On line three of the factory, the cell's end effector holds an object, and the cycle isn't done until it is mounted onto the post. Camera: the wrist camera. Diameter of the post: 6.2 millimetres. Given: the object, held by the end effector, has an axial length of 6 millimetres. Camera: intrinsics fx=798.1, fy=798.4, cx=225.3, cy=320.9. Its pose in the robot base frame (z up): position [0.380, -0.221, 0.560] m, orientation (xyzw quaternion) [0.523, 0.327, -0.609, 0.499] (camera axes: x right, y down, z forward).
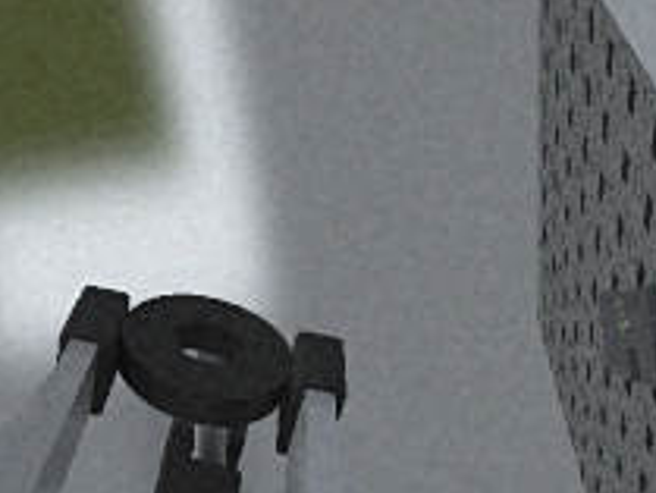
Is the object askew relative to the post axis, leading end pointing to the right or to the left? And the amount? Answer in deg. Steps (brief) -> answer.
Leading end at (201, 370)
10 mm back along its center line: (215, 320)
If it were straight, that would be at (202, 318)
The difference has a component of 12.4 px to the right
At about 6.34 px/mm, that's 12.4 / 6.34 = 2.0 mm
Its back end leans asin(2.0 / 10) = 12° that way, so its leading end points to the left
=> Left, 12 degrees
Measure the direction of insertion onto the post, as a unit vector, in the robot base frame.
[0.65, -0.71, 0.27]
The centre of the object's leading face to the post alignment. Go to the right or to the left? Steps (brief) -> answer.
Leading end at (201, 370), post at (213, 353)
Gap along the axis ≈ 2.8 mm
Pushed straight on, it lands at (201, 384)
Its miss has a component of 11.6 px to the left
Scale that way ≈ 5.84 px/mm
Offset = 11.6 / 5.84 = 2.0 mm
=> Right
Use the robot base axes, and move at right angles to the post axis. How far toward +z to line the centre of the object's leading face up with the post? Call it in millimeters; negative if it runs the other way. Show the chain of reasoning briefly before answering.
Move to the right ≈ 2.0 mm, along [0.07, -0.29, -0.95]
Move further from the camera ≈ 9.6 mm, along [-0.76, -0.64, 0.14]
z: 2.0 × -0.95 + 9.6 × 0.14 = -0.6 mm
=> -0.6
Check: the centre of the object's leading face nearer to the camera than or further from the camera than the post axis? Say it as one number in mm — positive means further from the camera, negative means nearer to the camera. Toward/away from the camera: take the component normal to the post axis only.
-9.6
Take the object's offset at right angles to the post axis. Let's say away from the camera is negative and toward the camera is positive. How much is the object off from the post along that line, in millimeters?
+9.6 mm
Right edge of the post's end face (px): (231, 353)
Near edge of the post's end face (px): (213, 362)
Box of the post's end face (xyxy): [196, 343, 231, 362]
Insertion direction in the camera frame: [-0.04, 0.86, 0.52]
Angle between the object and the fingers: 90 degrees
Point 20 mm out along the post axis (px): (217, 250)
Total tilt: 11 degrees
